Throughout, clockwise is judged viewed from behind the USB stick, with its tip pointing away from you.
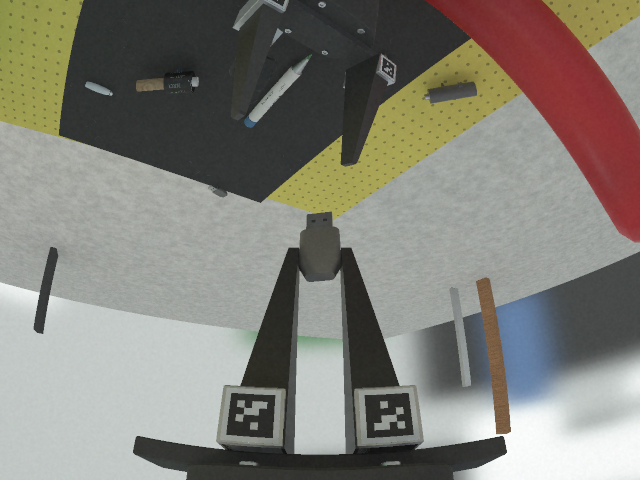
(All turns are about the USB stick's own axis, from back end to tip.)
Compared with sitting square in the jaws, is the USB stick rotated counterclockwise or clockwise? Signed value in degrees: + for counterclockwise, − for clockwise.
8

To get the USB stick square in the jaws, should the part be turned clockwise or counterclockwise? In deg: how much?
Clockwise, 8 degrees

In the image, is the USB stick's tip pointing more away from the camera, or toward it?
Away
